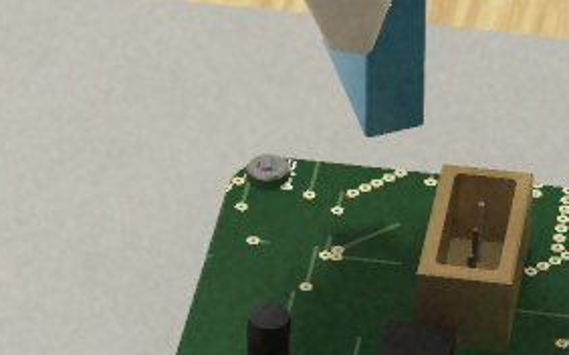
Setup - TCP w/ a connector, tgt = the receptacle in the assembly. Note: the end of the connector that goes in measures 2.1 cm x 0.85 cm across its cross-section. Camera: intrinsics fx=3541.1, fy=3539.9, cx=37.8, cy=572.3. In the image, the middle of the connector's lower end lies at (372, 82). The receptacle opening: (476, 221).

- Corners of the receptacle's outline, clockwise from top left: (455, 172), (517, 179), (498, 270), (434, 263)
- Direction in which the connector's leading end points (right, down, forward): [0.07, 0.61, 0.79]
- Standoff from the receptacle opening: 12.9 mm
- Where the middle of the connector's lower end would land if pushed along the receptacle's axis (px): (369, 157)

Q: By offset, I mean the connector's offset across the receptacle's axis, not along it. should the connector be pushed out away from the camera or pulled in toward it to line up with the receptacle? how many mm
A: pulled in toward the camera, 13.8 mm

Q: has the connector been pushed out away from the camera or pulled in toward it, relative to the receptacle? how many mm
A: pushed out away from the camera, 13.8 mm

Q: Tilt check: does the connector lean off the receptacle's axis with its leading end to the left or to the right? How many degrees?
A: Right, 1°

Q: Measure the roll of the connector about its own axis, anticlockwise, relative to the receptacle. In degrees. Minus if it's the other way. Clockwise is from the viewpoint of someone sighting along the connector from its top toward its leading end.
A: 26

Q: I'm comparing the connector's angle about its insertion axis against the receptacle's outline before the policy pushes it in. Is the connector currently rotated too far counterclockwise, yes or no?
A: Yes.

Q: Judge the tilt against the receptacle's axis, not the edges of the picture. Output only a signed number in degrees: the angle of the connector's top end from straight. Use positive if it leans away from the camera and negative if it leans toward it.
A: -10

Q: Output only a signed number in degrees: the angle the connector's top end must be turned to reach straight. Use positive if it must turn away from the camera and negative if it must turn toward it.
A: 10

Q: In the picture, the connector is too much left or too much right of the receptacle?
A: Too much left

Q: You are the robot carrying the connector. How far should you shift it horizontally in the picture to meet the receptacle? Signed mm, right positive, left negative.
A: +15.3 mm

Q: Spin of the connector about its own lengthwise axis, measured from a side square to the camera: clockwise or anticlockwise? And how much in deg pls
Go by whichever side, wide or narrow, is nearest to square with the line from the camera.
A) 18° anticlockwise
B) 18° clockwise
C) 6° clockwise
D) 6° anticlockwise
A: A
